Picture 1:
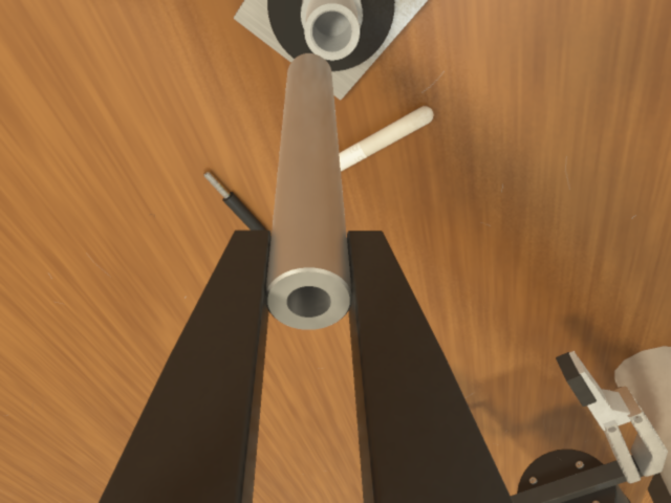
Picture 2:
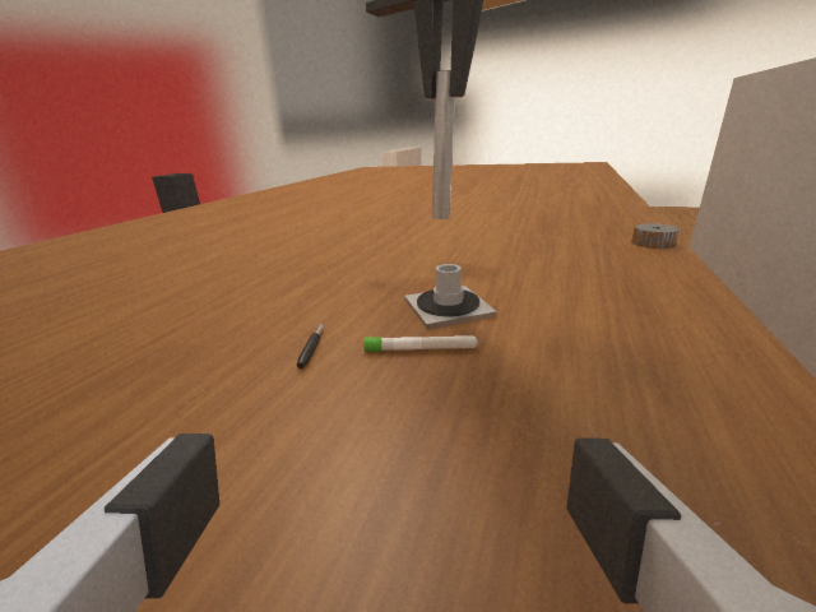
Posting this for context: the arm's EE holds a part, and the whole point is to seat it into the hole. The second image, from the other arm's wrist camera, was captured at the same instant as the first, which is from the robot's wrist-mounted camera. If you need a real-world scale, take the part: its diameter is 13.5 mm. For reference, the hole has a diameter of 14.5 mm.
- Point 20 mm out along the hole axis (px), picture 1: [332, 54]
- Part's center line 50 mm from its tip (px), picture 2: [443, 146]
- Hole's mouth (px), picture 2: [448, 268]

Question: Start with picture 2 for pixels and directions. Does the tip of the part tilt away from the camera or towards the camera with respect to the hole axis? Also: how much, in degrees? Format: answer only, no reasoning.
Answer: Towards, 2°
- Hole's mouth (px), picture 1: [332, 32]
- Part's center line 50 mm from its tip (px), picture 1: [309, 156]
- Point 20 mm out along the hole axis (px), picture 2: [448, 243]

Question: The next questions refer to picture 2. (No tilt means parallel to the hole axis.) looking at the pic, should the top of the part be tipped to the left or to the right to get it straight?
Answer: left

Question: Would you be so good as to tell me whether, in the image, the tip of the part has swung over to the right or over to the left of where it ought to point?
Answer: It has swung 3° over to the left.
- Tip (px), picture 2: [440, 217]

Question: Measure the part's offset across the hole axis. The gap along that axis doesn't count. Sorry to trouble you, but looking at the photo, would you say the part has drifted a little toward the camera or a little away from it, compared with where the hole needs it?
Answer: away

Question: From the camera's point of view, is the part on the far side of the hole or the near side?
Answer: The far side
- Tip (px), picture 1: [309, 76]
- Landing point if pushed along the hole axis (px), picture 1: [312, 30]
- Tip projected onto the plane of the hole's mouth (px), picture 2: [440, 266]

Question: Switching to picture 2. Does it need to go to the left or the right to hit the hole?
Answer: right
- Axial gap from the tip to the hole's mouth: 38.9 mm
